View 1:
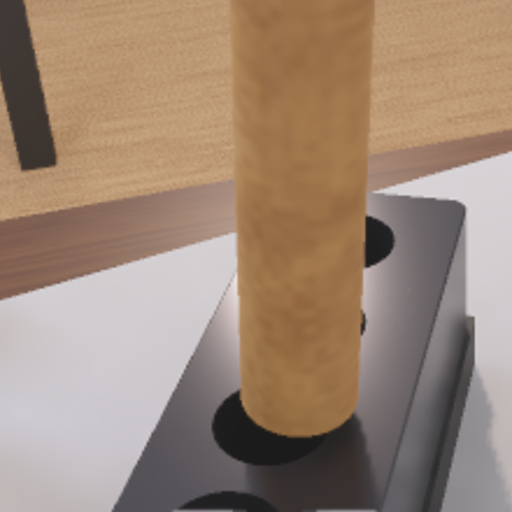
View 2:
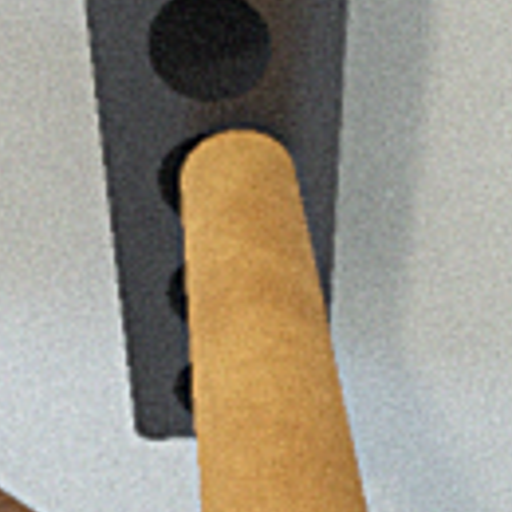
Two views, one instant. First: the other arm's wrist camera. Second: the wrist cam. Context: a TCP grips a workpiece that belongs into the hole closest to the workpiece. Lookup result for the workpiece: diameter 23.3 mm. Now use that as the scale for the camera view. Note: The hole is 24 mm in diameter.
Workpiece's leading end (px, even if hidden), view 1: (299, 401)
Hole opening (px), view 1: (271, 421)
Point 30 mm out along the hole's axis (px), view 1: (257, 304)
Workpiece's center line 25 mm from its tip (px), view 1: (300, 304)
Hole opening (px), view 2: (214, 181)
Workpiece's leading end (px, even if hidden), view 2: (238, 175)
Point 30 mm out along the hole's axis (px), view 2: (210, 270)
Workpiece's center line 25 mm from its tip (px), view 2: (247, 247)
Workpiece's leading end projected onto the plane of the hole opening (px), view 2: (238, 167)
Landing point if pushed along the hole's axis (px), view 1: (300, 412)
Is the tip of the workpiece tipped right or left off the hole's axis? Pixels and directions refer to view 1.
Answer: Left
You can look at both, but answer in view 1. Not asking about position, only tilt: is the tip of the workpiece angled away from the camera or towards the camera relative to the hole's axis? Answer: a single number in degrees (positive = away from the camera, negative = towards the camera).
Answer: 1
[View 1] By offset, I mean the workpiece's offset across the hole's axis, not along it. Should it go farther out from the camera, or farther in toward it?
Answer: Farther in toward the camera, 1.7 mm.
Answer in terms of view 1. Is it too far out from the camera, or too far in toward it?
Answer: Too far out from the camera, 1.7 mm.
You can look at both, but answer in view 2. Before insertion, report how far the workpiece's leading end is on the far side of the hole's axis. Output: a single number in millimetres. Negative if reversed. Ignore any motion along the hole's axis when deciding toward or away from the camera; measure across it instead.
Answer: -3.9
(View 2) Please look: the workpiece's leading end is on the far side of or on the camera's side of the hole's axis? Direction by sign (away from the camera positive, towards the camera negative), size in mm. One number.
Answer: -3.9
